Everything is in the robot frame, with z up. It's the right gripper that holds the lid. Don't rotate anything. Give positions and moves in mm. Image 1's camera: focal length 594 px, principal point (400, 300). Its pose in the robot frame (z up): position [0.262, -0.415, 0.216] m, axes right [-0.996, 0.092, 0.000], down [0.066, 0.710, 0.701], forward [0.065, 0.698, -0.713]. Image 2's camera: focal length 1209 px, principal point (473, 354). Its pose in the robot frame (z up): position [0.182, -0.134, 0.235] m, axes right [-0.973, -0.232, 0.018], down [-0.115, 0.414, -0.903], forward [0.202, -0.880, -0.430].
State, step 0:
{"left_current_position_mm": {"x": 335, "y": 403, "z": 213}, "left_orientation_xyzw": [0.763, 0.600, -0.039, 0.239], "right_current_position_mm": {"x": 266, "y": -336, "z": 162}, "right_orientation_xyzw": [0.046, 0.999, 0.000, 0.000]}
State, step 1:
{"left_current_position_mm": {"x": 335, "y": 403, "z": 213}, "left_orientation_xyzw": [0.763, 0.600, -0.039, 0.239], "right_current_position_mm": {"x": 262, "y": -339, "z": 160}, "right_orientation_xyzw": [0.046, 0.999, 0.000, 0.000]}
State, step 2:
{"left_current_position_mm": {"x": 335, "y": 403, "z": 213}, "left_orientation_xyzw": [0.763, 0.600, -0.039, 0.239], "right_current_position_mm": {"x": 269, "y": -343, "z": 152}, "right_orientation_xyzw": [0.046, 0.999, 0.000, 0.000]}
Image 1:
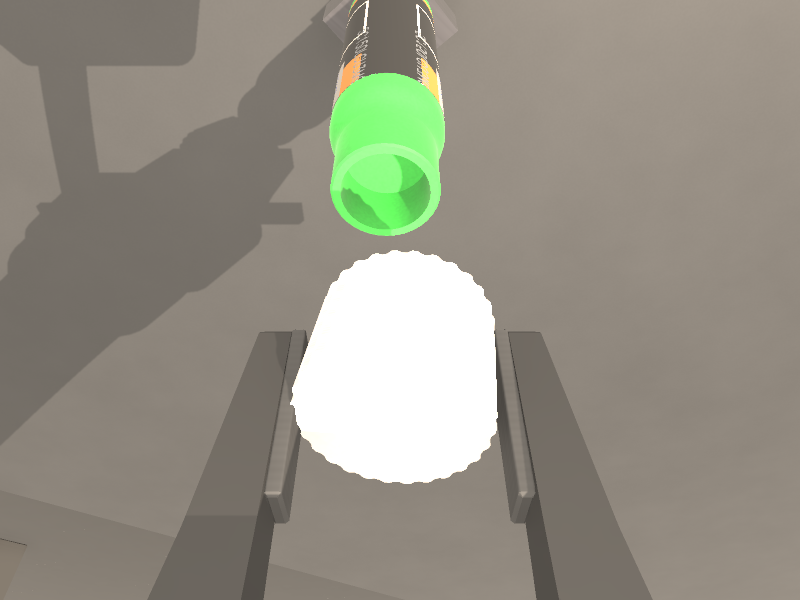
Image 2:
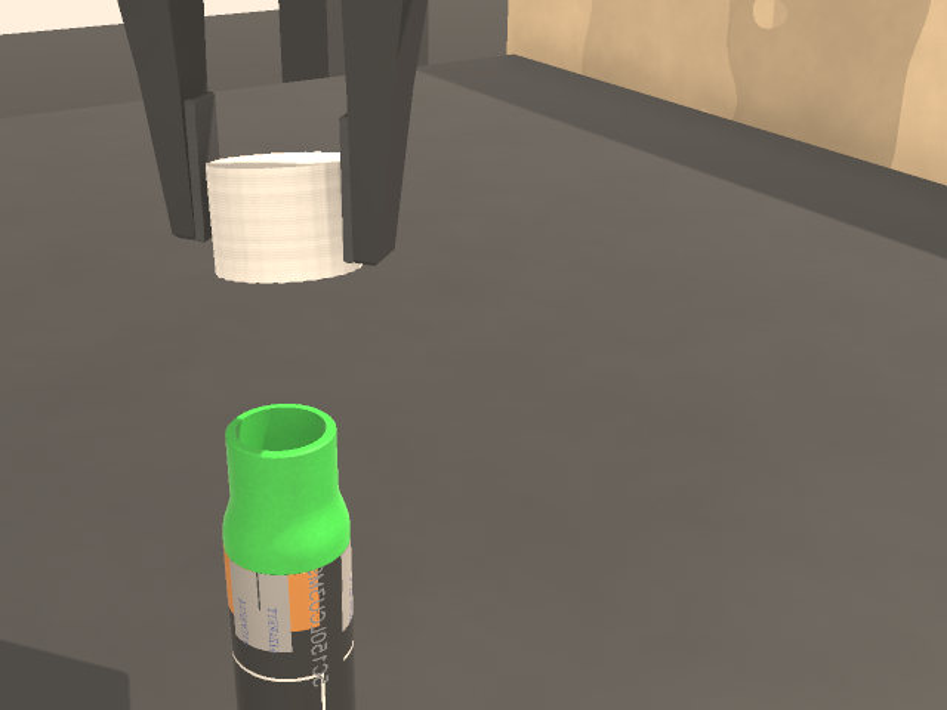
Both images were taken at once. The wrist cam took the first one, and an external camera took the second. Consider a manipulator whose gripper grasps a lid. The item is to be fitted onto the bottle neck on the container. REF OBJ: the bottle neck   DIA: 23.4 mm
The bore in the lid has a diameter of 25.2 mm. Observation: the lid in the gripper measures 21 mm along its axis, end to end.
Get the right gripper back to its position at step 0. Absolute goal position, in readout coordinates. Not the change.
{"x": 266, "y": -336, "z": 162}

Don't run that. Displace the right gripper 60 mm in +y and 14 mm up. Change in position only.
{"x": 0, "y": 60, "z": 14}
